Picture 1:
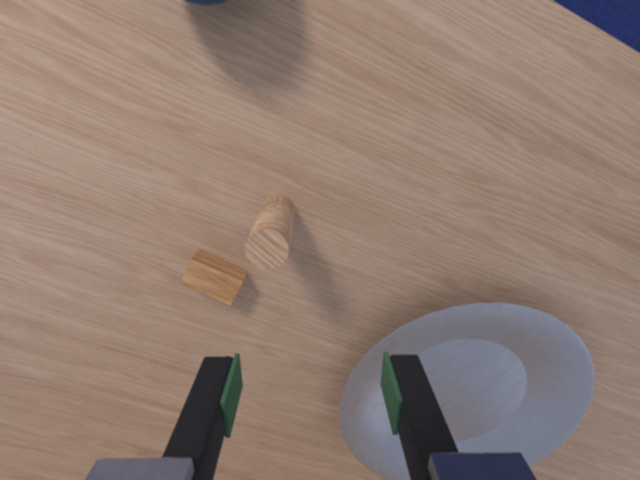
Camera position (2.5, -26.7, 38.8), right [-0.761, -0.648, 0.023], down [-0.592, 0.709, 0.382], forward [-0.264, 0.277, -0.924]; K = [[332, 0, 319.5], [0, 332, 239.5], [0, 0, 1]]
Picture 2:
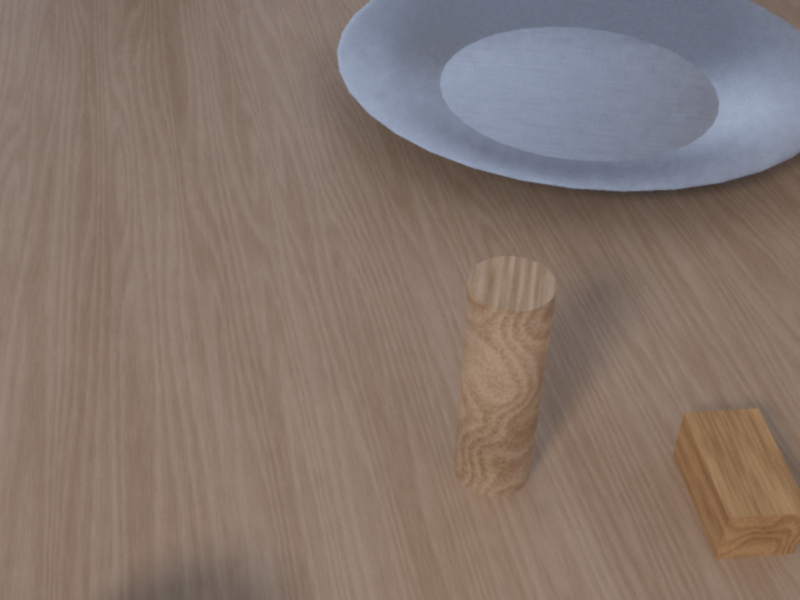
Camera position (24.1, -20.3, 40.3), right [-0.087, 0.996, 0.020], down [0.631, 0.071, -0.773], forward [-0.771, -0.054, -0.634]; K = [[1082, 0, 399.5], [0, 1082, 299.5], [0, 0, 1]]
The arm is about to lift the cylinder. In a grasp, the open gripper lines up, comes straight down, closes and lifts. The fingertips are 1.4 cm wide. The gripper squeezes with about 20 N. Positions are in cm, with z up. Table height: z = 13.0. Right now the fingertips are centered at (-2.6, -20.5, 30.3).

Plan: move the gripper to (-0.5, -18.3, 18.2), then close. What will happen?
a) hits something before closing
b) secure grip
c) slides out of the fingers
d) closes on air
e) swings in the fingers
b

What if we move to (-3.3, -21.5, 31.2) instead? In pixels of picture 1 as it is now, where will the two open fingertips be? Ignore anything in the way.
(272, 381) and (425, 379)

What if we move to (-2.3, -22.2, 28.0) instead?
(271, 291) and (393, 290)

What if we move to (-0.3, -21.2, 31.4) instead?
(178, 338) and (346, 337)

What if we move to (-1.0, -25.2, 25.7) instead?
(297, 195) and (411, 195)

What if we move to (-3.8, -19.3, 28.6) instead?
(255, 369) and (371, 367)

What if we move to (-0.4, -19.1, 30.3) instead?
(158, 361) and (301, 360)

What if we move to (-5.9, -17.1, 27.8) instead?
(268, 408) and (370, 407)
